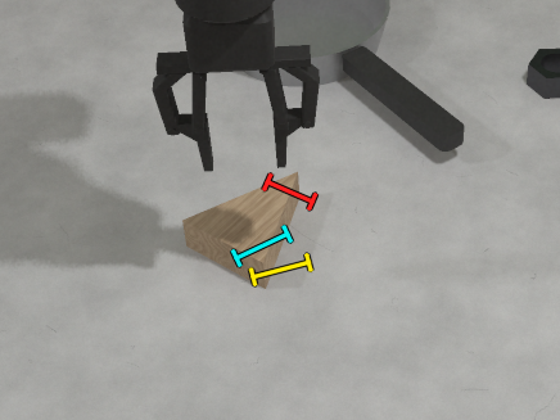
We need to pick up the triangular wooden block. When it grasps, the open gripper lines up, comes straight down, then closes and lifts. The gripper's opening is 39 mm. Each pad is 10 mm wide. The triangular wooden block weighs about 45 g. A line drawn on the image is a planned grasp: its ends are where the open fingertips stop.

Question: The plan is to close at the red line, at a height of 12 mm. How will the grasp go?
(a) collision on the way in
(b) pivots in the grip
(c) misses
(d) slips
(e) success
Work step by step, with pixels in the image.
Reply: Open fingertips: (267, 182) and (312, 201)
Way in: clear.
The fingers overlap it by 13 mm from their tips.
Width at the pads: 11 mm
Once gripped, the pads press on it about 25° from head-on.
Weight: about 45 g
Center of mass: (249, 230), 47 mm horizontally from the middle of where it's gripped
The pads can hold that.
Answer: e
